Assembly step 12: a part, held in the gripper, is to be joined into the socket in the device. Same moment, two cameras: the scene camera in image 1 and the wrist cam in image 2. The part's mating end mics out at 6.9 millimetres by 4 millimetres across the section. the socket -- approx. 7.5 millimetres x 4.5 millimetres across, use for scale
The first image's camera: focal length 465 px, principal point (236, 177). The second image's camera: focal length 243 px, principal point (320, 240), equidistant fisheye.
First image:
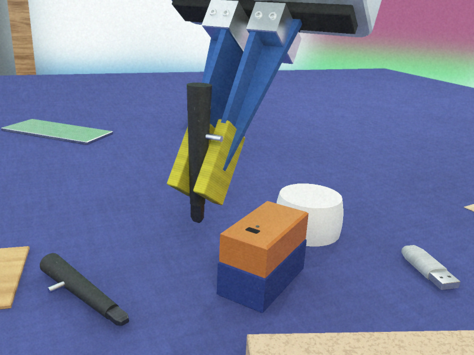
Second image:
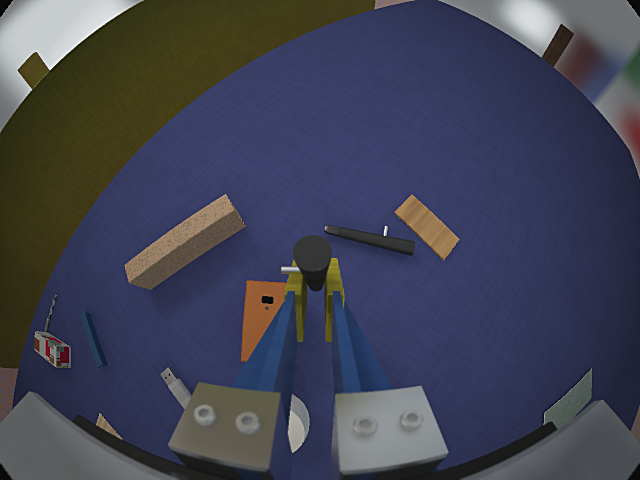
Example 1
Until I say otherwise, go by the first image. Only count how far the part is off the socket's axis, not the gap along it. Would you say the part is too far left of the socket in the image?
Yes
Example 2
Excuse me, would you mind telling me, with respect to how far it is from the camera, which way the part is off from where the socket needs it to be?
Too far from the camera
